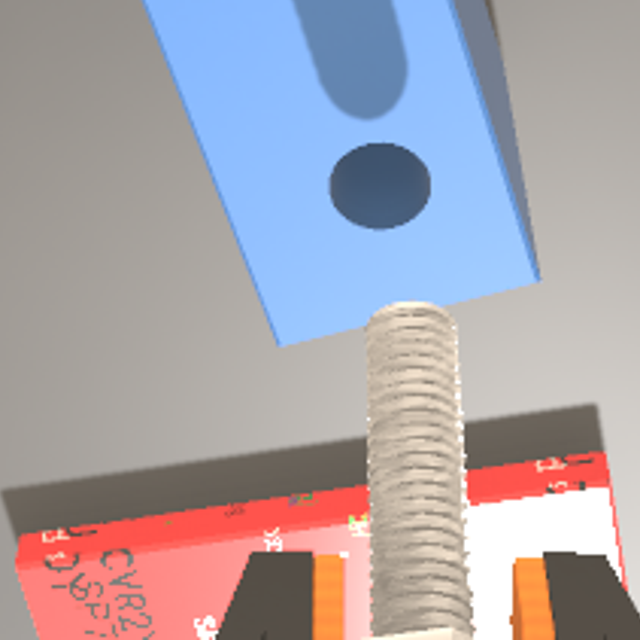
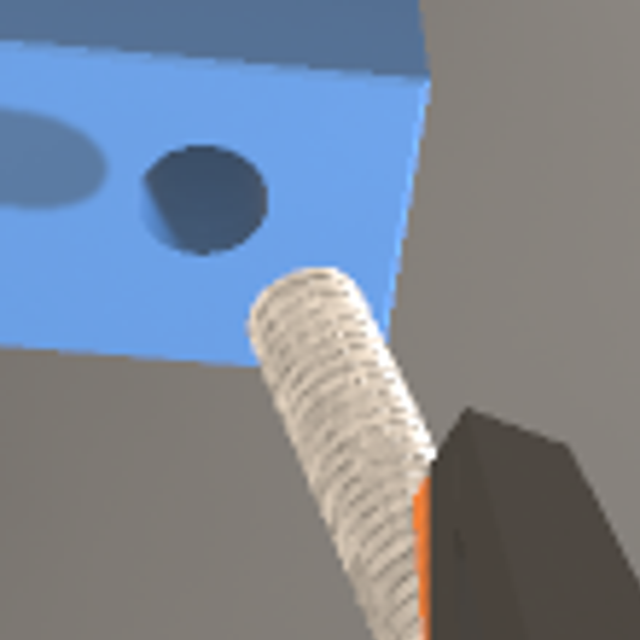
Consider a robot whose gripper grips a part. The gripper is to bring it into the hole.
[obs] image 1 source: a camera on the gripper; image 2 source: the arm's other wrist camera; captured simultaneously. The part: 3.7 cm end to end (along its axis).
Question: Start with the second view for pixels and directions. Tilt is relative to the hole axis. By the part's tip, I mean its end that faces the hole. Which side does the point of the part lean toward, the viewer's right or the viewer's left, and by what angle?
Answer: The viewer's left, 16°

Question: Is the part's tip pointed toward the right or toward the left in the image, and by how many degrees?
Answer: Toward the left, 16°

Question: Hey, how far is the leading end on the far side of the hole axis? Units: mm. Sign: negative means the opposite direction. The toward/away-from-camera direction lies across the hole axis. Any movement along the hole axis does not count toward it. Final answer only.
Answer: 0.4

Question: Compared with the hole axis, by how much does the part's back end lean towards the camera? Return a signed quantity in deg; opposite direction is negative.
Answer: -8

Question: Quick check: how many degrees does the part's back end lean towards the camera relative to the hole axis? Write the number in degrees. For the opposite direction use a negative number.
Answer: -8
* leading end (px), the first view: (411, 325)
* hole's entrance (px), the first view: (380, 186)
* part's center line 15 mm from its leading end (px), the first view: (417, 486)
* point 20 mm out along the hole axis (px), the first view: (385, 325)
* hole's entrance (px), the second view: (202, 200)
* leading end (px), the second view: (302, 309)
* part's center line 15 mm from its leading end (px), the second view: (379, 482)
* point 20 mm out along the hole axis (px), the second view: (199, 389)
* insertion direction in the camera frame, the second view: [-0.03, -0.40, 0.92]
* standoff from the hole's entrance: 11.9 mm
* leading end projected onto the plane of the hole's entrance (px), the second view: (297, 202)
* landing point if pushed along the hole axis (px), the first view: (406, 244)

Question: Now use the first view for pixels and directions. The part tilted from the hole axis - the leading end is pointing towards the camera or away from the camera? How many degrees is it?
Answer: 18° towards

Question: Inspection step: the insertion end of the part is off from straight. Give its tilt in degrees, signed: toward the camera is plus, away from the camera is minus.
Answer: 18°
